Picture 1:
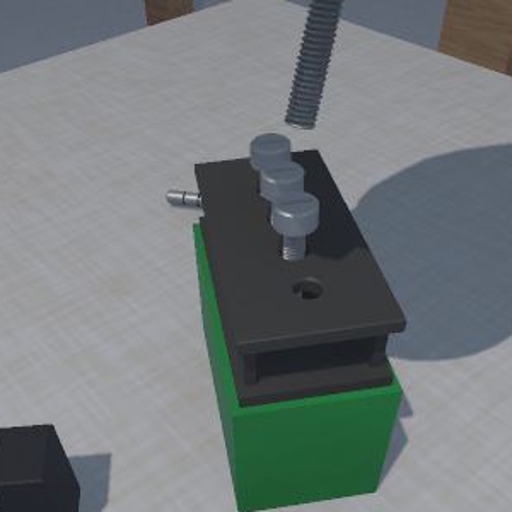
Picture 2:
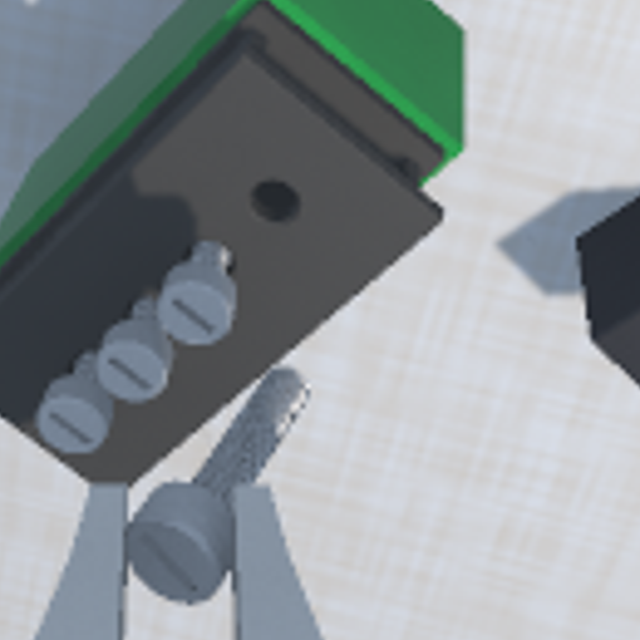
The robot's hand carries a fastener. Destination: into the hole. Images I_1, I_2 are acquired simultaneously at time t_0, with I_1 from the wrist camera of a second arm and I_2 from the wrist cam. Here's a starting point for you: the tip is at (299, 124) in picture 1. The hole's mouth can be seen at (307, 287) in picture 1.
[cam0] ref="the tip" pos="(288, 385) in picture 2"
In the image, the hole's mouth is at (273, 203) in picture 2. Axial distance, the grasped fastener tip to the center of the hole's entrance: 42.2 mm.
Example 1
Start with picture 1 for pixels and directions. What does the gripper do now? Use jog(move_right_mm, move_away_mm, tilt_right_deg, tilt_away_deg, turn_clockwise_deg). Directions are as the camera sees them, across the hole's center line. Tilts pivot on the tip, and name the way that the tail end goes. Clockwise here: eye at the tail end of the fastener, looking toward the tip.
jog(3.8, 5.8, -11, -12, 0)
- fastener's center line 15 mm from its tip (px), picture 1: (320, 30)
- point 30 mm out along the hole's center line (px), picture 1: (316, 171)
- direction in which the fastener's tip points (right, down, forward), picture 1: [-0.16, 0.76, 0.63]
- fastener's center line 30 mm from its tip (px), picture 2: (179, 545)
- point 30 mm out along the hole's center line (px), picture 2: (245, 321)
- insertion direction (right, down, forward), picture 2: [0.17, -0.42, 0.89]
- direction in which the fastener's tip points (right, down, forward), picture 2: [0.43, -0.35, 0.83]
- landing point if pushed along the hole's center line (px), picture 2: (319, 205)
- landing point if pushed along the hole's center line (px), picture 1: (291, 302)

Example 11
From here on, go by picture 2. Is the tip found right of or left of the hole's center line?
right

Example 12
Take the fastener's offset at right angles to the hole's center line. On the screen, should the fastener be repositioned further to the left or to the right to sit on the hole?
It should be repositioned further to the left.
